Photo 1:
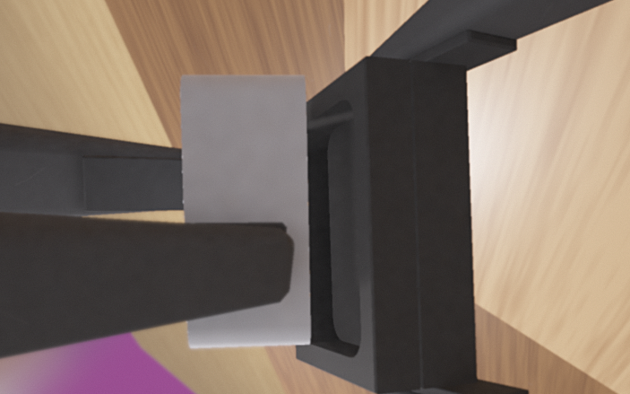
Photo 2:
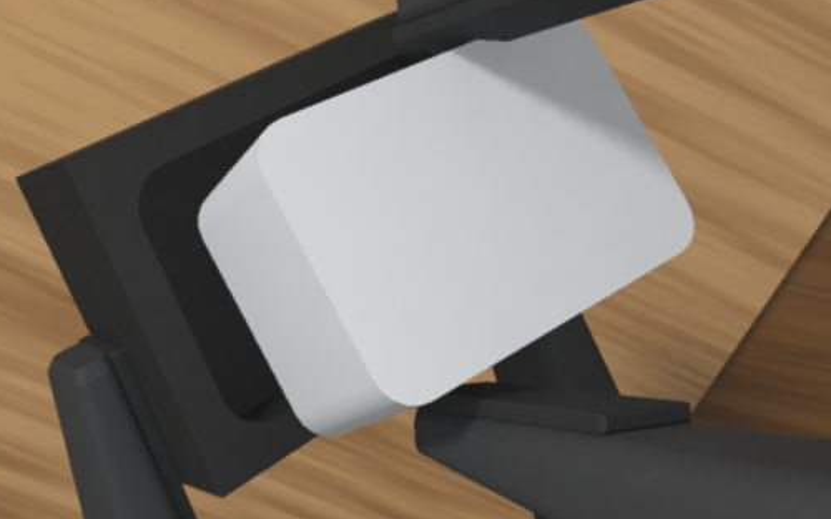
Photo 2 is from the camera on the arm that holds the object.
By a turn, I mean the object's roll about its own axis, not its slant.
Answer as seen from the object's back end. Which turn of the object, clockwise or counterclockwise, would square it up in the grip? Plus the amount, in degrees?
Clockwise, 21.9°

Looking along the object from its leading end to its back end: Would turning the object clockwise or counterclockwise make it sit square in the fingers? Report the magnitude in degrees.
Counterclockwise, 21.9°

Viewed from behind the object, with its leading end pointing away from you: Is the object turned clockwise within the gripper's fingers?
No

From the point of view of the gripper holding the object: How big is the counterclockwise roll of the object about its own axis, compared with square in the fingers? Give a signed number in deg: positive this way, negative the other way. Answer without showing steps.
+21.9
